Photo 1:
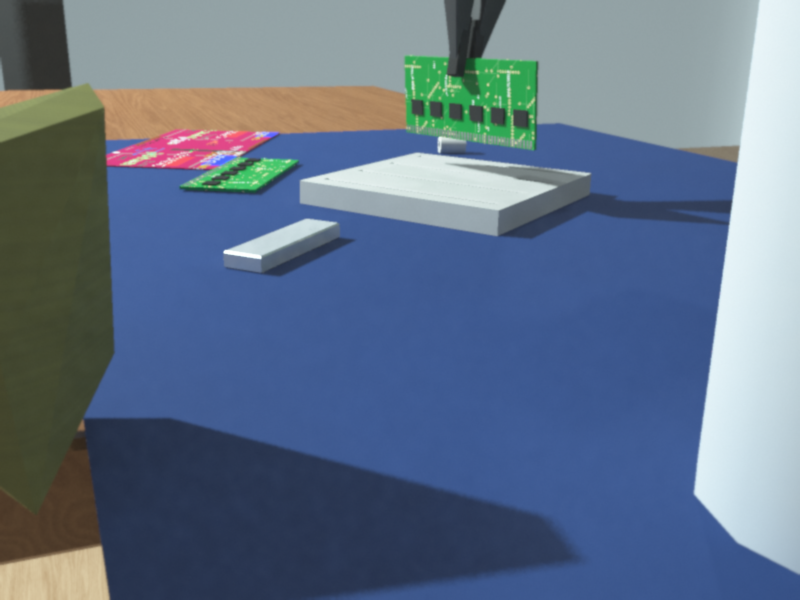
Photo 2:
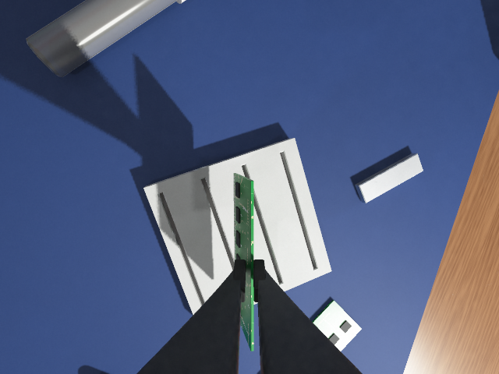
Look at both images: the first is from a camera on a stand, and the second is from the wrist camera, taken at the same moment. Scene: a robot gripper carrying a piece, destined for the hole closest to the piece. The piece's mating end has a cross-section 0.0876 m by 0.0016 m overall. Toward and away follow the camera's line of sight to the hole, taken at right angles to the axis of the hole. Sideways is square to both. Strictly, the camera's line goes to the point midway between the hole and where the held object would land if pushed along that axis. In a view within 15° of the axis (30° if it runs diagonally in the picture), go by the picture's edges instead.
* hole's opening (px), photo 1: (467, 172)
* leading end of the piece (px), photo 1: (466, 140)
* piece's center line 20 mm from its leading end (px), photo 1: (466, 98)
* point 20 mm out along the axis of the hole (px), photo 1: (468, 131)
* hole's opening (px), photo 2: (224, 241)
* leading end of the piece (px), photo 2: (235, 243)
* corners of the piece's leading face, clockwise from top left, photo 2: (233, 176), (236, 176), (237, 306), (234, 307)
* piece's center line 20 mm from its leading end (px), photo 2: (243, 256)
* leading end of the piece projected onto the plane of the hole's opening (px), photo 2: (231, 236)
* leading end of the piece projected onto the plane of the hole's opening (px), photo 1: (465, 174)
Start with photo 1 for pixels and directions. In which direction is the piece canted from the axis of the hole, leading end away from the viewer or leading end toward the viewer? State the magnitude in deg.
1° away
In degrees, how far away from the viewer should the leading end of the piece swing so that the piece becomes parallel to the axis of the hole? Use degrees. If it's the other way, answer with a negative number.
-1
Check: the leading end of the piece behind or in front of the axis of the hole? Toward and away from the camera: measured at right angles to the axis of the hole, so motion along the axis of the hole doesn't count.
in front
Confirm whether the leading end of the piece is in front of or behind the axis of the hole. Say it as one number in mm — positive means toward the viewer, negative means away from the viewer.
5
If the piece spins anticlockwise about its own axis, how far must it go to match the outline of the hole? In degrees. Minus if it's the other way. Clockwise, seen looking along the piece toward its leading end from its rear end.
17
